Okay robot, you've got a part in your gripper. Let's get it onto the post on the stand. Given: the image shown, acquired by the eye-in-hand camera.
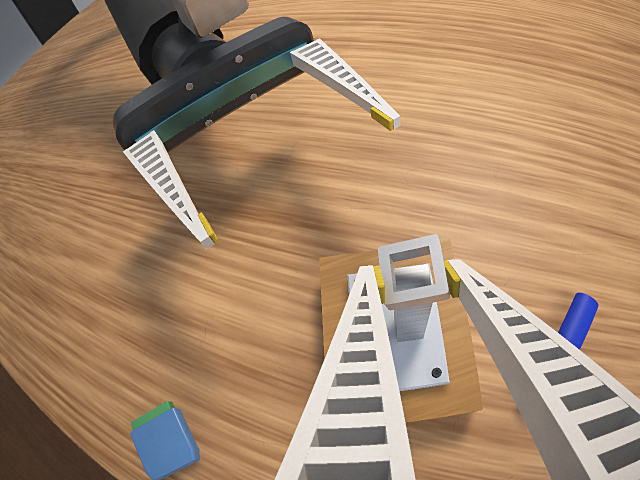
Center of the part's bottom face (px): (415, 276)
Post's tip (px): (412, 283)
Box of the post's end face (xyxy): [392, 264, 434, 303]
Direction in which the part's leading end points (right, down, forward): [0.40, 0.47, 0.79]
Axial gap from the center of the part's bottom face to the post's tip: 6.9 mm
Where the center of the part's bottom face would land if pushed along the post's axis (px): (414, 284)
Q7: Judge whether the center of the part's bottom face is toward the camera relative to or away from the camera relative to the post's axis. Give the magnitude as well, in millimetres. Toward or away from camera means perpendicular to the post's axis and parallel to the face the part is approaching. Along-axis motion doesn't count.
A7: Toward, 0.4 mm
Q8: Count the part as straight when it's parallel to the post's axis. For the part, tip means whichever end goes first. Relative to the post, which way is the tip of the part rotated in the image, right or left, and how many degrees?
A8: Right, 12 degrees
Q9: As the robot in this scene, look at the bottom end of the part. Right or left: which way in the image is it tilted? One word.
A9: right
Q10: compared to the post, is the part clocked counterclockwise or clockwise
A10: clockwise
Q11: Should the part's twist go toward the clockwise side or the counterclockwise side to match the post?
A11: counterclockwise
